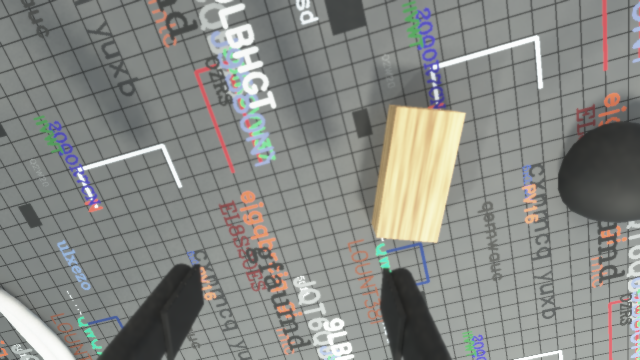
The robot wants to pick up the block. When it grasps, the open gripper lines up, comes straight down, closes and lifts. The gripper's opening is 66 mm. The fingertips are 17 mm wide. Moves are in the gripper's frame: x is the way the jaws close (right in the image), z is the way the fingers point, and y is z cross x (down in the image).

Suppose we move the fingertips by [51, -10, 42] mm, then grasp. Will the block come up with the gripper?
Yes

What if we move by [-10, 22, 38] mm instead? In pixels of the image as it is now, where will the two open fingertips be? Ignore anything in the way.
[213, 275] and [344, 278]

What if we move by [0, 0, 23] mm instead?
[221, 252] and [371, 255]

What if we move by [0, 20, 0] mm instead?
[207, 327] and [377, 330]

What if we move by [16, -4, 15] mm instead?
[252, 254] and [413, 257]
